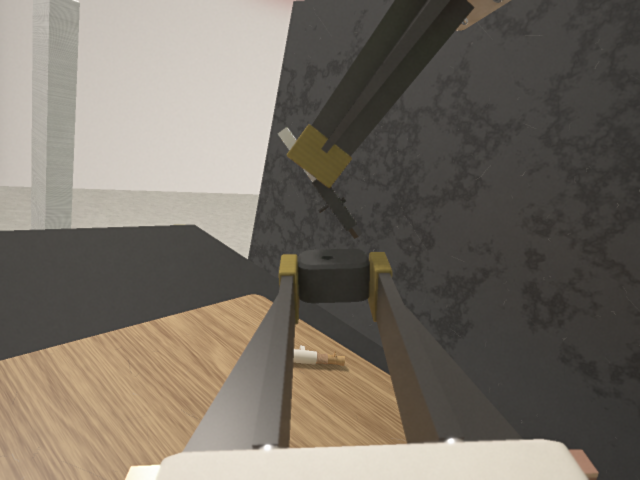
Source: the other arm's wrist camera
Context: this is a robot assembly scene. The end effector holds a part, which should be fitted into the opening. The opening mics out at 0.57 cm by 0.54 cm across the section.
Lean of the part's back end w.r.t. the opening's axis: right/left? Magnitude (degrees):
left, 35°
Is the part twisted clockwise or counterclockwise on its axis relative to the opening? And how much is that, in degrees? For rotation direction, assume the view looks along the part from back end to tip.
Unclear from this view: somewhere between 23° clockwise and 23° counterclockwise. A closer look or another angle would help.
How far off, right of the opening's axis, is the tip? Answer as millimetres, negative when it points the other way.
14
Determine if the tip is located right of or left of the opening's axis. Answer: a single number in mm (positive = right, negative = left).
14
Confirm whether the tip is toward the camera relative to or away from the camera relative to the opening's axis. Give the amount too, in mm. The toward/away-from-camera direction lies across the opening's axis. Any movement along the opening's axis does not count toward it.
away, 28 mm
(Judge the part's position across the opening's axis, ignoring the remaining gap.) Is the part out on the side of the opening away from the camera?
Yes
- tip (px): [358, 235]
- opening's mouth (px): [327, 257]
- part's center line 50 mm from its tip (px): [296, 149]
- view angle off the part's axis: 76°
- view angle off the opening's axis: 71°
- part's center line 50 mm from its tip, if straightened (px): [358, 127]
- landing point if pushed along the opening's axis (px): [358, 238]
